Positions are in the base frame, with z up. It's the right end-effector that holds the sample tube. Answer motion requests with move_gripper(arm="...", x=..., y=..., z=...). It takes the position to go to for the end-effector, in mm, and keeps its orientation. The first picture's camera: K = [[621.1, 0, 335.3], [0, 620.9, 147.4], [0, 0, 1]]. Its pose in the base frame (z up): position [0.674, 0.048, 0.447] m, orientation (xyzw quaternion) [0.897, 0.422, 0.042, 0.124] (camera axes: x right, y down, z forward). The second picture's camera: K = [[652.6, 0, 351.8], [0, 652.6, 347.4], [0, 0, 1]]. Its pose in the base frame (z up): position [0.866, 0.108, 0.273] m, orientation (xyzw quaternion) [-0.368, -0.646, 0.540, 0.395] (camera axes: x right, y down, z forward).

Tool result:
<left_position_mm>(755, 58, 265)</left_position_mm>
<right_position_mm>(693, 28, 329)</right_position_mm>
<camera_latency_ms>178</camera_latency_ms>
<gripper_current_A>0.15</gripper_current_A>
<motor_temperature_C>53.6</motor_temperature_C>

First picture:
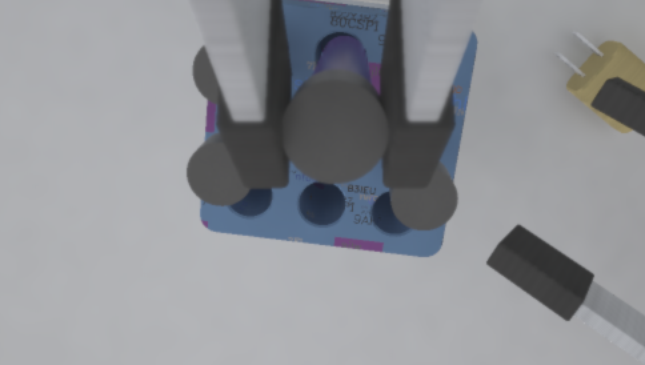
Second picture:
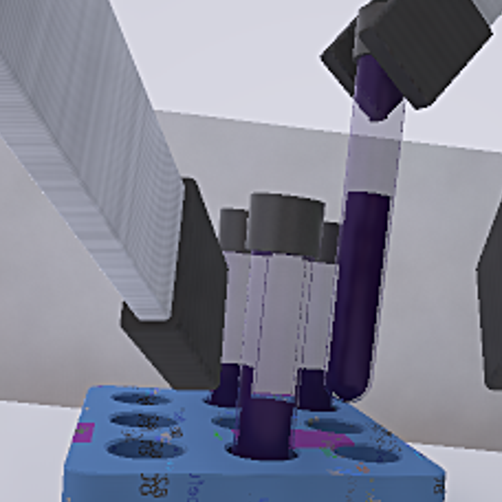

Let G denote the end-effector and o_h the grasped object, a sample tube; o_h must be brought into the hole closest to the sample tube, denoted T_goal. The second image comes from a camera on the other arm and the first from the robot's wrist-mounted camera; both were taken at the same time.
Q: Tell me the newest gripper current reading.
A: 0.15 A
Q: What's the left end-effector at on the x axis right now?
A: 755 mm
